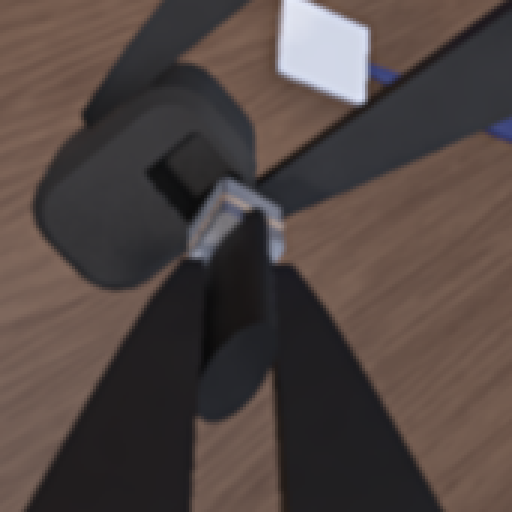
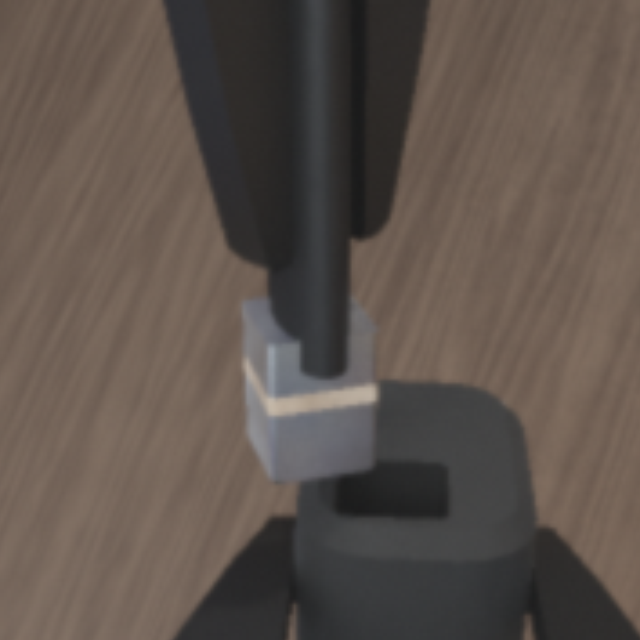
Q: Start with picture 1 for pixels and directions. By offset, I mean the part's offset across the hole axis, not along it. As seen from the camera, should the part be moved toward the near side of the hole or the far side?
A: near
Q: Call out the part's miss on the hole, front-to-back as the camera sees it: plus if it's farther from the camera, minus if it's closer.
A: +4.1 mm
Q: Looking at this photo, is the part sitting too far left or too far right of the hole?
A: It's sitting too far right.
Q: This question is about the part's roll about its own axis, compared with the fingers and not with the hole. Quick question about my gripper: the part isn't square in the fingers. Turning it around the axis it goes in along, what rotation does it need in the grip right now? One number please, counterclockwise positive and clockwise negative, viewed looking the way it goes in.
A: 27°
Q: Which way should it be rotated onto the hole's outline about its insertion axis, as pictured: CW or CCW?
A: CW
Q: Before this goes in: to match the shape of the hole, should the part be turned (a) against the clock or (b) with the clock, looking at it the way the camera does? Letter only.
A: b
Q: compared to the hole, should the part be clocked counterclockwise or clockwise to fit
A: clockwise
